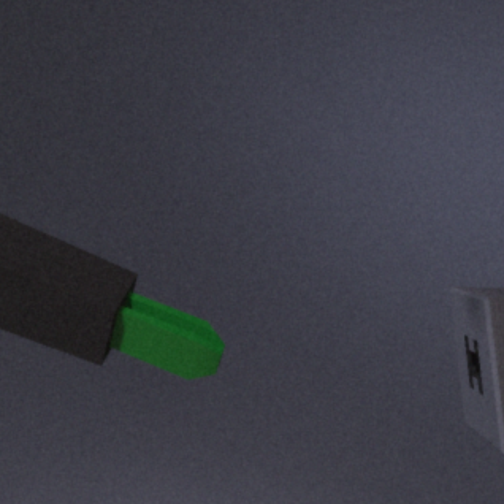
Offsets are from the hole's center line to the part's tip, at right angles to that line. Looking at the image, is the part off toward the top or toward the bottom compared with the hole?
It's off toward the bottom of the image.
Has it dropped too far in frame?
Yes
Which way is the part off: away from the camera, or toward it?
away
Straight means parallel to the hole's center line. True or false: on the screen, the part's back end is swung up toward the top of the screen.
True
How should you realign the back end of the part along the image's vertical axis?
Tilt it down
